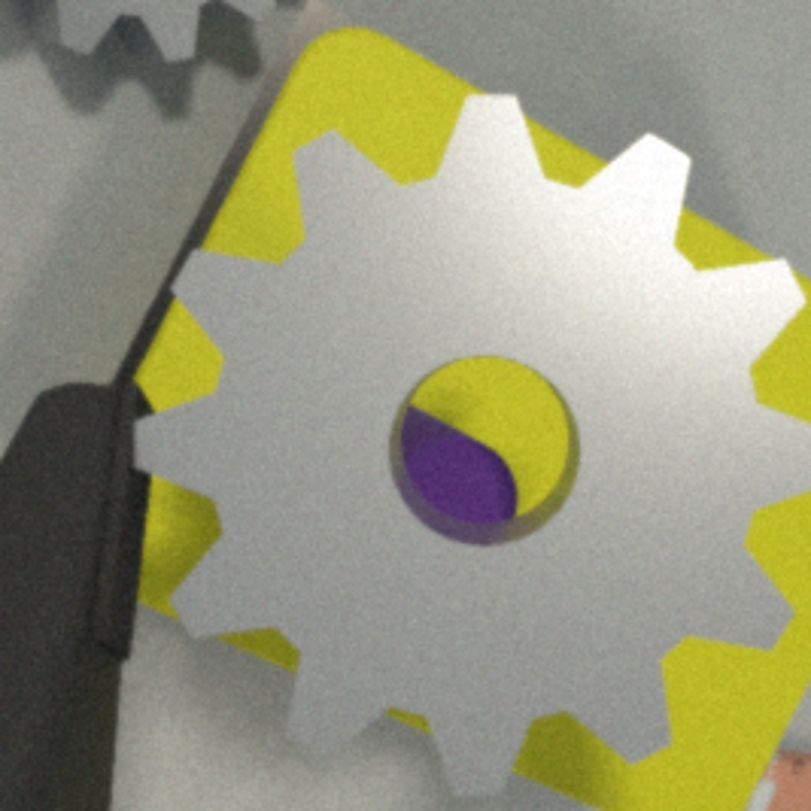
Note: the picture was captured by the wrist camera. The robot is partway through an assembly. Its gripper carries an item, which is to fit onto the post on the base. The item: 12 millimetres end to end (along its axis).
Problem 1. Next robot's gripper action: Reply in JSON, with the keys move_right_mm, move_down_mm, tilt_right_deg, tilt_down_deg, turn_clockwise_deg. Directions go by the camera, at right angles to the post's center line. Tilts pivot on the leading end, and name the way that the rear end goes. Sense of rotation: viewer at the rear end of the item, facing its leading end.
{"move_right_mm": -1.3, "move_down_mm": 5.1, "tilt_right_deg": 11, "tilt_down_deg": 3, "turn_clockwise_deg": 0}
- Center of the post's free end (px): [456, 499]
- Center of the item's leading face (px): [484, 440]
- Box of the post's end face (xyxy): [394, 437, 517, 561]
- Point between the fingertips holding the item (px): [485, 403]
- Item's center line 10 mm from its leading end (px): [484, 449]
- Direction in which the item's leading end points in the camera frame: [0.01, -0.06, 1.00]
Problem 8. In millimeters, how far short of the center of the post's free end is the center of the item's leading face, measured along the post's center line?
Hard to tell from nearly end-on: roughly 1 to 12 mm. A side view would settle it.
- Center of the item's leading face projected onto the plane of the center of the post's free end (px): [473, 434]
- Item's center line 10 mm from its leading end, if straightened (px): [513, 455]
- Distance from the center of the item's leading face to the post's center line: 5.2 mm
